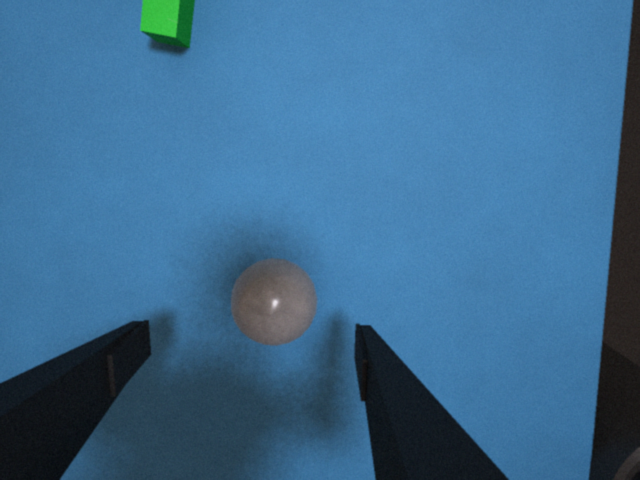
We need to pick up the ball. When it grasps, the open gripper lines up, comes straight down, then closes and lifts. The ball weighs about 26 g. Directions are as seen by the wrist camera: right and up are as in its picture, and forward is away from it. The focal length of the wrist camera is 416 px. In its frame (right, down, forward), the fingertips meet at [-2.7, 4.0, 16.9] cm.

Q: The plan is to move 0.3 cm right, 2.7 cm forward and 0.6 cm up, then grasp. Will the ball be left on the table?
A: Yes.

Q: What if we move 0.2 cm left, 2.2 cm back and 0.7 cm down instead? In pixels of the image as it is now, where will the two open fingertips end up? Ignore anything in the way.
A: [118, 371] and [353, 375]

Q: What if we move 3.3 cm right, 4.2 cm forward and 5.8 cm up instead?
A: [249, 203] and [412, 206]
